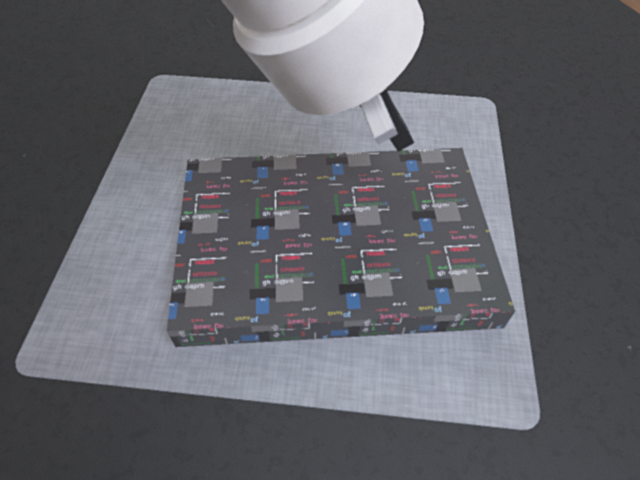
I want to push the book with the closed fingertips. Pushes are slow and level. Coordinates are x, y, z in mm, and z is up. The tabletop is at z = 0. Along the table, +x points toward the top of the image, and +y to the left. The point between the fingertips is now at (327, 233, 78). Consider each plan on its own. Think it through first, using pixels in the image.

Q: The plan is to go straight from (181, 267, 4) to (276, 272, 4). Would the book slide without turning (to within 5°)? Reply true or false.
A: Center of mass: (333, 237)
Path: (351, 404) to (338, 268)
Looking along the push, its line passes 2 mm right of the center of mass.
That leaves almost no lever to turn it.
Answer: true

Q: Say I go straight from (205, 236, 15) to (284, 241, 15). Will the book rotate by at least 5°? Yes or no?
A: Center of mass: (333, 237)
Path: (402, 358) to (384, 249)
Looking along the push, its line passes 34 mm right of the center of mass.
Pushing on the right turns it counterclockwise.
Answer: Yes

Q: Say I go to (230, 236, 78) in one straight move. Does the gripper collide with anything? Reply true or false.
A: Path of the gripper's tip: (402, 138) to (414, 266)
Height above the table: 78 mm to 78 mm
Nothing is in the way.
Answer: false

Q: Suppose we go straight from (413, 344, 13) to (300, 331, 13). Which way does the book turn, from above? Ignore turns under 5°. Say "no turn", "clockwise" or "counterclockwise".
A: Center of mass: (333, 237)
Path: (249, 124) to (255, 232)
Looking along the push, its line passes 55 mm right of the center of mass.
Pushing on the right turns it counterclockwise.
Answer: counterclockwise

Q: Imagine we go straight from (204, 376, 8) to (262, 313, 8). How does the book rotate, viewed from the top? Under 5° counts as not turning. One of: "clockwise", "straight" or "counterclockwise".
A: Center of mass: (333, 237)
Path: (168, 364) to (277, 282)
The line of the push goes through the center of mass.
The fingertip meets that side 51° from head-on, so it slides along it, and the force ends up left of the center of mass.
That turns it clockwise.
Answer: clockwise

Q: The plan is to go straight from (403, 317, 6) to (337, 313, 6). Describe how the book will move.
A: Center of mass: (333, 237)
Path: (282, 138) to (283, 198)
Looking along the push, its line passes 34 mm right of the center of mass.
Pushing on the right turns it counterclockwise.
Answer: It slides, and turns counterclockwise by about 15° (seen from above).
